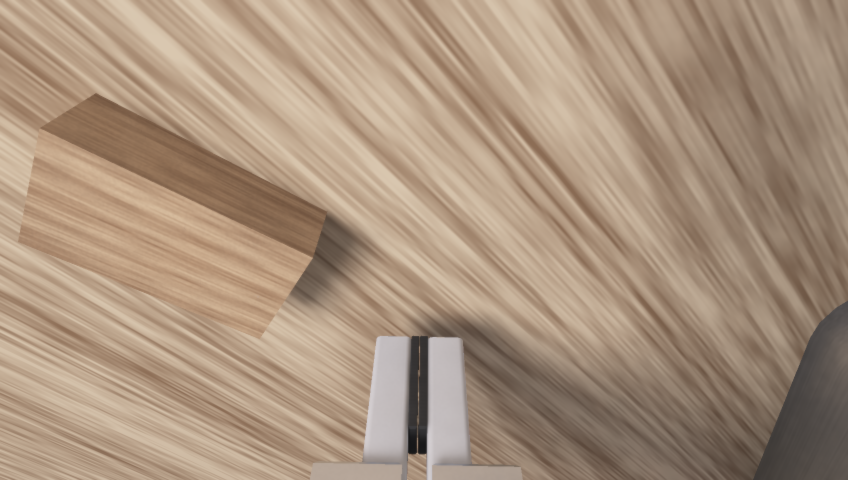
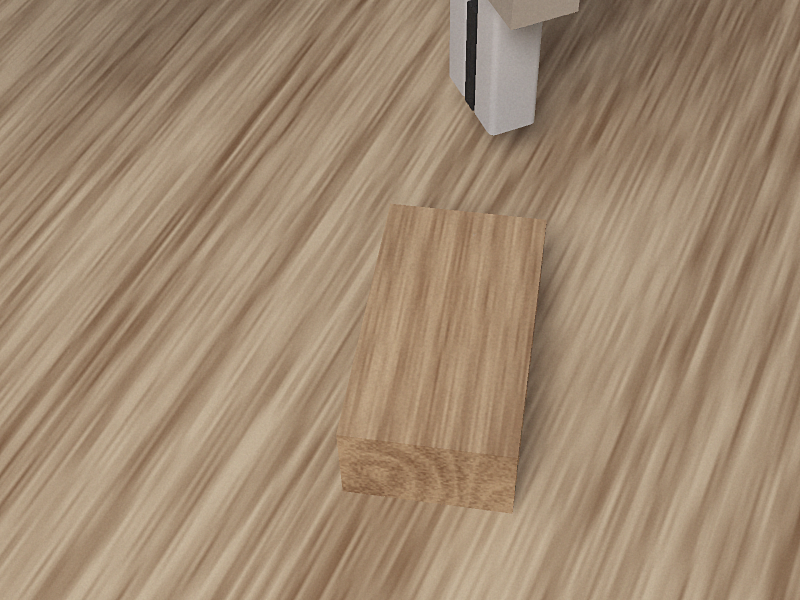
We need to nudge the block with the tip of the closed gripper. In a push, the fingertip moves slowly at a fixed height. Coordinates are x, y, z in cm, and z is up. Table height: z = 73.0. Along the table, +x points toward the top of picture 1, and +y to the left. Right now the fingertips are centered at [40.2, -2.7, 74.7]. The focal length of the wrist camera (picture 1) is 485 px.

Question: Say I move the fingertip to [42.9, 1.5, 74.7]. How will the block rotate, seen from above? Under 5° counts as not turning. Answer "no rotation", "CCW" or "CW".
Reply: no rotation

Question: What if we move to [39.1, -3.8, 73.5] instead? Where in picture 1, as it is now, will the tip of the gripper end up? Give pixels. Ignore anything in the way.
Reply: [452, 342]

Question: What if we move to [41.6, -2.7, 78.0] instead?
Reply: [417, 413]
